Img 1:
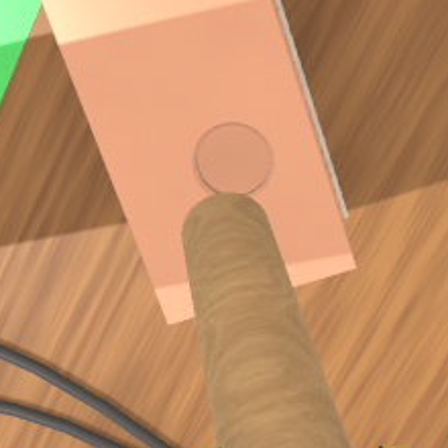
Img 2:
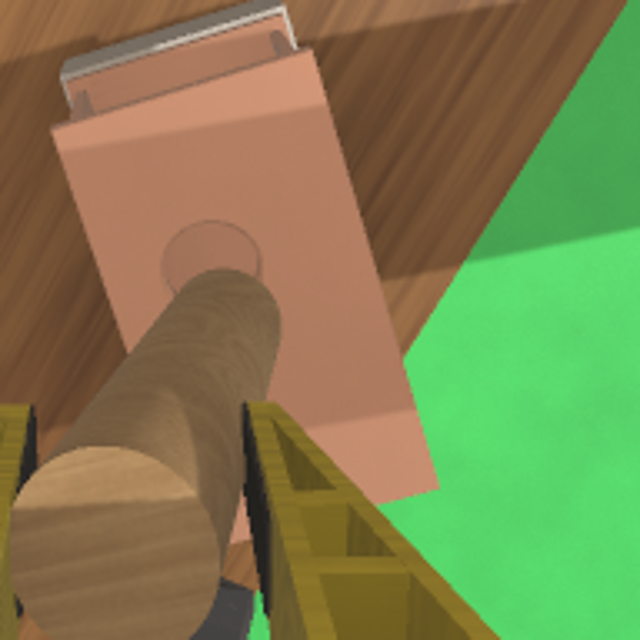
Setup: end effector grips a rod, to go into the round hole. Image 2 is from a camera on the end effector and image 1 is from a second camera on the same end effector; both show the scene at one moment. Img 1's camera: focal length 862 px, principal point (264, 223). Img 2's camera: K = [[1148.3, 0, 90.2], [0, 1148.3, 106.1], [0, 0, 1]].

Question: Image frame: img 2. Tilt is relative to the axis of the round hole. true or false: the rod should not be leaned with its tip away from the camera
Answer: true
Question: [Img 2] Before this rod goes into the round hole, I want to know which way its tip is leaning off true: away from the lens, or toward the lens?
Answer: Away from the lens
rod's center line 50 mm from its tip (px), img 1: (257, 352)
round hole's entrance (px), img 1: (233, 162)
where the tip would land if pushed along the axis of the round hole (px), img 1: (235, 184)
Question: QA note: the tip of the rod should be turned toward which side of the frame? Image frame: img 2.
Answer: Left
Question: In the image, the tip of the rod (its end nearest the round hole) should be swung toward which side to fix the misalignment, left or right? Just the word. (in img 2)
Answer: left
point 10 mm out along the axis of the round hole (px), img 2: (214, 285)
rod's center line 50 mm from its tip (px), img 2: (191, 393)
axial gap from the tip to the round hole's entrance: 47 mm
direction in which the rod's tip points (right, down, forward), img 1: [-0.16, -0.47, 0.87]
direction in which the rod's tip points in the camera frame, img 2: [0.22, -0.02, 0.98]
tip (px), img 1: (225, 232)
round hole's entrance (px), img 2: (211, 269)
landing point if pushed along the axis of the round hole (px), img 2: (210, 242)
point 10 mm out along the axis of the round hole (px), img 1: (231, 170)
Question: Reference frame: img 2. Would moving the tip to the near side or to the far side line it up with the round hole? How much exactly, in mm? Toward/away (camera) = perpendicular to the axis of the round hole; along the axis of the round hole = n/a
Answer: far side, 7 mm
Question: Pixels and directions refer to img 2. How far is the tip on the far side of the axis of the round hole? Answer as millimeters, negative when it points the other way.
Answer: -7
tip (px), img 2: (225, 324)
